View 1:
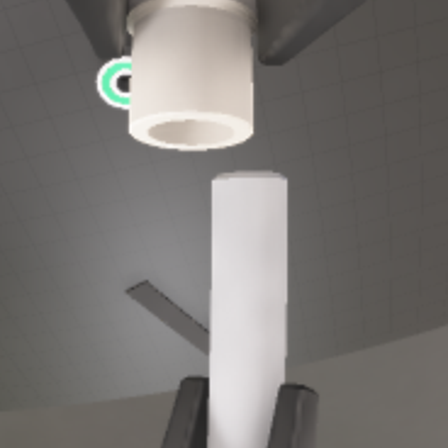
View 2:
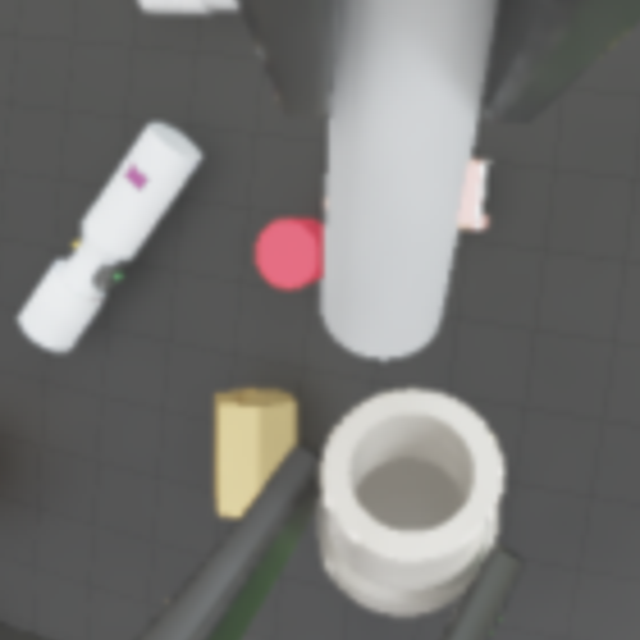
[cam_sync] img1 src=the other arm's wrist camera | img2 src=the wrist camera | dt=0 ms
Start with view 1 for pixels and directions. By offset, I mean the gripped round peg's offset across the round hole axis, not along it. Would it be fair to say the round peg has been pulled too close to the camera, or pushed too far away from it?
pushed
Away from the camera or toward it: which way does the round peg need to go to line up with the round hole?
toward
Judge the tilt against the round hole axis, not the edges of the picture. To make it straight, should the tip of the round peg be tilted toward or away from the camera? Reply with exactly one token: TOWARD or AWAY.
AWAY
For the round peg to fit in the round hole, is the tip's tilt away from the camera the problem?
No
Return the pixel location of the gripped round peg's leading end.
[249, 174]
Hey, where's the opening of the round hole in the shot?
[191, 133]
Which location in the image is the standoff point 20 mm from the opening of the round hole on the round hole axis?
[189, 242]
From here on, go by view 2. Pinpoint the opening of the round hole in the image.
[412, 472]
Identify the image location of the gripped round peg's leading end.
[381, 311]
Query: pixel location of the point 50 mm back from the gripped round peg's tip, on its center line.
[411, 40]
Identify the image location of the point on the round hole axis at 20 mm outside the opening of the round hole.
[418, 420]
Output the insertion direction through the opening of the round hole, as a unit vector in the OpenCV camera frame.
[0.04, 0.55, 0.84]
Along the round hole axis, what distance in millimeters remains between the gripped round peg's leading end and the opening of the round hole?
3.5 mm
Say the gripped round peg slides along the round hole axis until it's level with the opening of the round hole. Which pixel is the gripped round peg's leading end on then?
[380, 322]
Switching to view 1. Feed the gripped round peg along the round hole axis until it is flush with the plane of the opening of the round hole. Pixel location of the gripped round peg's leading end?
[249, 158]
